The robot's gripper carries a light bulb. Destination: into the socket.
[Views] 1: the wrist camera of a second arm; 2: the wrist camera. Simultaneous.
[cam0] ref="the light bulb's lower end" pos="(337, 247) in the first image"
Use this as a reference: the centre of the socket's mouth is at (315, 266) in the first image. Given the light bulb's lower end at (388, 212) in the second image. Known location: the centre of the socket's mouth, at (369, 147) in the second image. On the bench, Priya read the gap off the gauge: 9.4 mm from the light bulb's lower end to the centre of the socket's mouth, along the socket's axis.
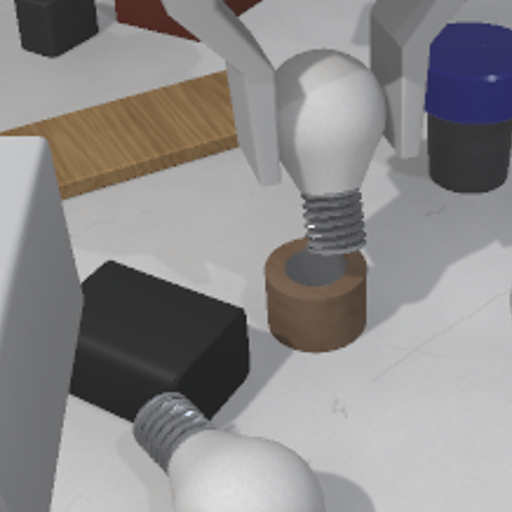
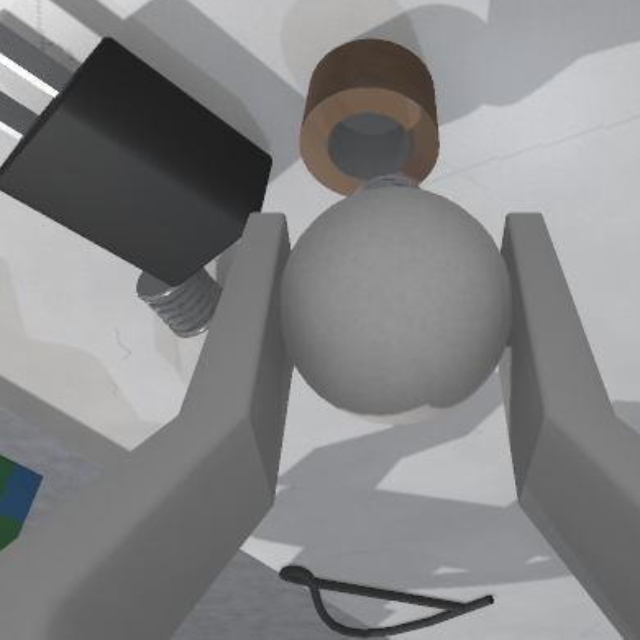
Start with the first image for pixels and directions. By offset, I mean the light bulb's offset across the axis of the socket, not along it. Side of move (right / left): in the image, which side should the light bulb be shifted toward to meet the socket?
Left

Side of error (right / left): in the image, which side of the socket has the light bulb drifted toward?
Right

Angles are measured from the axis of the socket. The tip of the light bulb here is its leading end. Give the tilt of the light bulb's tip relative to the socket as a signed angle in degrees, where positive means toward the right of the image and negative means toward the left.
+4°

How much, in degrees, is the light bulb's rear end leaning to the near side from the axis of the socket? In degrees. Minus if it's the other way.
-22

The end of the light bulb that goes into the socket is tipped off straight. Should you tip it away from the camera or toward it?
away

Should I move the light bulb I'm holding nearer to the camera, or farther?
I should move it farther.

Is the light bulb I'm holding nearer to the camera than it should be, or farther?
It's nearer than it should be.
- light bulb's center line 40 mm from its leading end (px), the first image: (318, 71)
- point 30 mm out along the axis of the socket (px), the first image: (312, 158)
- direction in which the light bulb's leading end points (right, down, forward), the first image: [0.11, 0.98, 0.14]
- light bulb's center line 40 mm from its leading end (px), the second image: (399, 343)
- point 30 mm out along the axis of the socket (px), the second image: (363, 280)
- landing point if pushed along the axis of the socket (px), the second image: (388, 176)
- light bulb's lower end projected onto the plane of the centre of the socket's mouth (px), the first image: (337, 279)
